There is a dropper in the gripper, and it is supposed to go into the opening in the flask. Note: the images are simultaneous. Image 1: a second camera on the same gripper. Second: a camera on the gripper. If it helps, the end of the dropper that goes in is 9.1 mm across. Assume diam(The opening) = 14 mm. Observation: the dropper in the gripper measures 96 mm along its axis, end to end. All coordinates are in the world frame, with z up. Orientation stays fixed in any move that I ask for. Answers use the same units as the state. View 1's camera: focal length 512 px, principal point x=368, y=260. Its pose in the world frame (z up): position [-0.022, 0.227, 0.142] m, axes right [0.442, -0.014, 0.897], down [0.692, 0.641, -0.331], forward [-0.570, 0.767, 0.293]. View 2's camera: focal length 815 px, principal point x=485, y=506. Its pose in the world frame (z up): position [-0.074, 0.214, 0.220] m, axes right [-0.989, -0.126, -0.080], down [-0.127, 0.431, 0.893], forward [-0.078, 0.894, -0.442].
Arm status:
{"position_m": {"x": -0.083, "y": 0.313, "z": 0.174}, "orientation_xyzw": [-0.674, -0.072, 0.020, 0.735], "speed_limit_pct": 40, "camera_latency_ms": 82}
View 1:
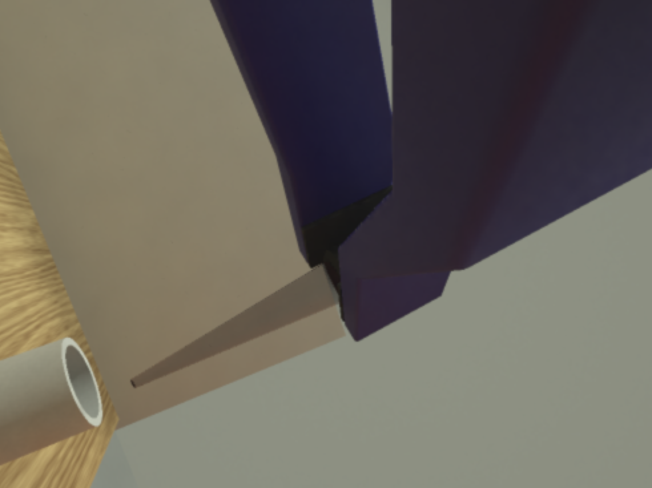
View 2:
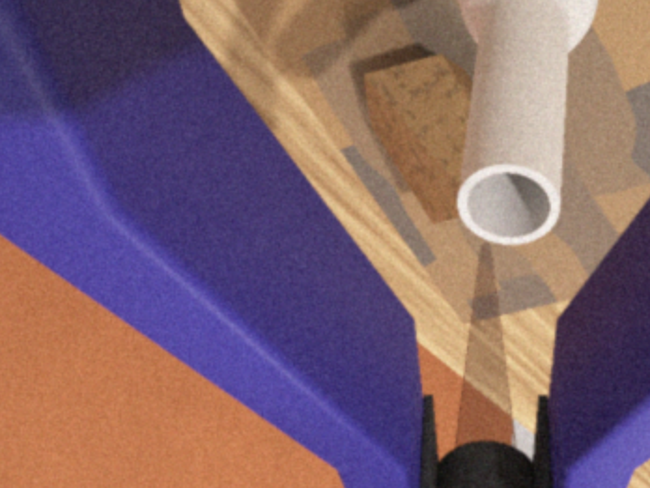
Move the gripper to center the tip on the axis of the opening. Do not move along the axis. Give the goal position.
{"x": -0.086, "y": 0.311, "z": 0.174}
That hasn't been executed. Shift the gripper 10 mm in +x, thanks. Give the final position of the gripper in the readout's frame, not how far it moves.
{"x": -0.073, "y": 0.313, "z": 0.174}
